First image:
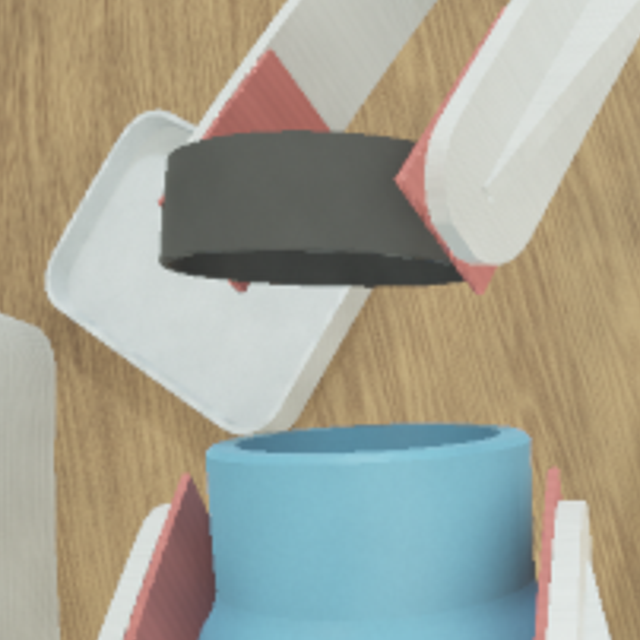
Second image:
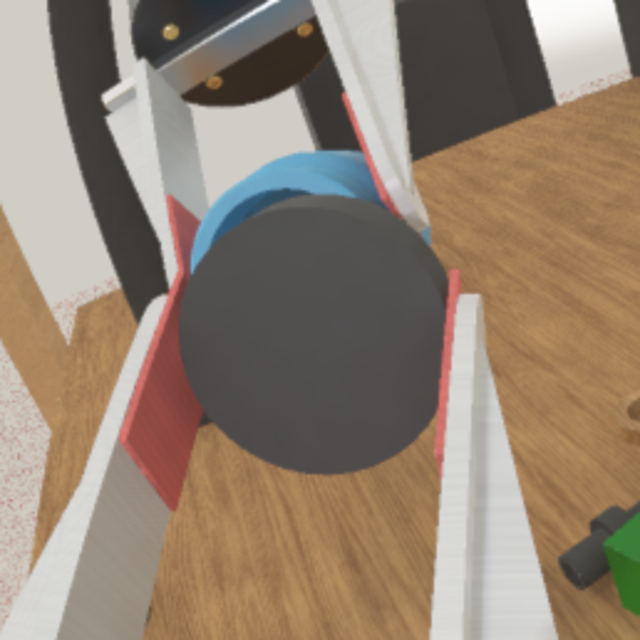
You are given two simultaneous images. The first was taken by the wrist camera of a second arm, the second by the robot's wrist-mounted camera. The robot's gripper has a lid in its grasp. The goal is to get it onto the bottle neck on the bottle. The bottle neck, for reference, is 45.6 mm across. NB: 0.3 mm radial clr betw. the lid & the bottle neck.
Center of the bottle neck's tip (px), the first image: x=367, y=437

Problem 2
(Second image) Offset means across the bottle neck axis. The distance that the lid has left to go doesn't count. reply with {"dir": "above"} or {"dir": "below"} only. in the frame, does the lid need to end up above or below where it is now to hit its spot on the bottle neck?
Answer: {"dir": "above"}

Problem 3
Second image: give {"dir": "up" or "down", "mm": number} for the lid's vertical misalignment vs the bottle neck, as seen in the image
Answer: {"dir": "down", "mm": 6}
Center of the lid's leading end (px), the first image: x=320, y=271
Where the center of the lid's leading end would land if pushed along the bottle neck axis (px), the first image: x=325, y=431
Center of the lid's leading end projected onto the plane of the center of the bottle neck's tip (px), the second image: x=350, y=299
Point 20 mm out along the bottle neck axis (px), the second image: x=261, y=289

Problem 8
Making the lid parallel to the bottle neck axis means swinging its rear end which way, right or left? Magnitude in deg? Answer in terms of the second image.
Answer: Right, 1 deg
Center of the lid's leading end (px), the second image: x=328, y=321
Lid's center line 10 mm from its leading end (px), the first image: x=323, y=205

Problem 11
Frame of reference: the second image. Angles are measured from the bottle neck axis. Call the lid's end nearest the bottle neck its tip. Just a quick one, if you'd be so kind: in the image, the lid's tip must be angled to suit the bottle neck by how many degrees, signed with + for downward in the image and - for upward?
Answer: +5°
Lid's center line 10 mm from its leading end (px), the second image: x=317, y=337
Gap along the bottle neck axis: 24 mm

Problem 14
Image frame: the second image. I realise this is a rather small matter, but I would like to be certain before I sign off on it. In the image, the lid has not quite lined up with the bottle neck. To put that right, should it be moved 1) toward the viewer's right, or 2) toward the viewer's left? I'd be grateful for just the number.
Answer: 2
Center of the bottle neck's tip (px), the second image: x=286, y=273
